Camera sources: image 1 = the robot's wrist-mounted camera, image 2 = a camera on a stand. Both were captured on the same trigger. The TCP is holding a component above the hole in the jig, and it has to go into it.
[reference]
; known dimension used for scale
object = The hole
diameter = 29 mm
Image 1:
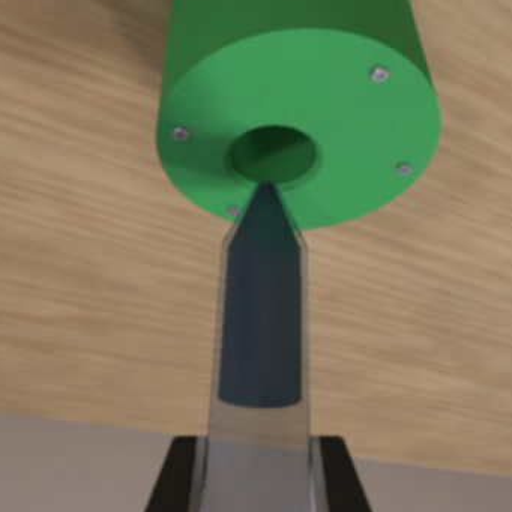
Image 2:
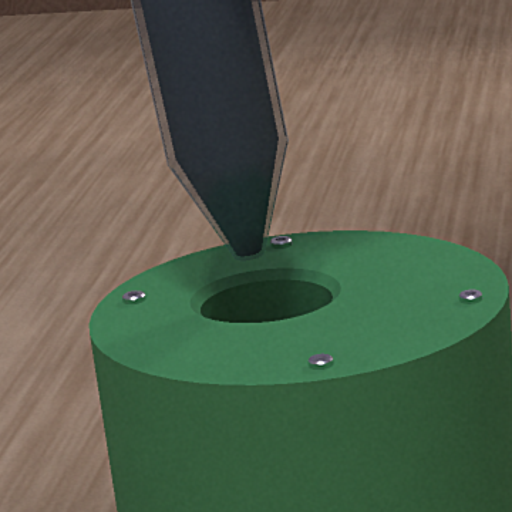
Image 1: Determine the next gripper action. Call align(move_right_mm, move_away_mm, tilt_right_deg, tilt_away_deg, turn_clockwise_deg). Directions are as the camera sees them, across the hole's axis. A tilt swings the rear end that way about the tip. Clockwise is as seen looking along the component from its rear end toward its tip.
align(2.5, -1.7, 3, -4, 0)
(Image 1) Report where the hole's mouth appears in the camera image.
(273, 161)
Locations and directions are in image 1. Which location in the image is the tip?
(266, 185)
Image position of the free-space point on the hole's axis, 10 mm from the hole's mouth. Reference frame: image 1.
(274, 184)
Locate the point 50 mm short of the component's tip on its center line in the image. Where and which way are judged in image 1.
(261, 331)
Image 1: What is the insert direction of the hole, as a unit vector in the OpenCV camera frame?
[-0.02, -0.83, 0.56]
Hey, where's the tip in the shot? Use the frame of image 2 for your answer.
(249, 255)
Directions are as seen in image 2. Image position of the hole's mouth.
(265, 294)
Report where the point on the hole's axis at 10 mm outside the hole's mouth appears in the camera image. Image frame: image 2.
(260, 251)
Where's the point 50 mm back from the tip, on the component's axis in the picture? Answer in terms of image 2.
(202, 29)
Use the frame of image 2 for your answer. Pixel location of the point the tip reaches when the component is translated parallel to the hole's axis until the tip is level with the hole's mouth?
(254, 293)
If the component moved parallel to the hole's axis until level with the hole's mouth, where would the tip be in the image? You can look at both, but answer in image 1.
(265, 165)
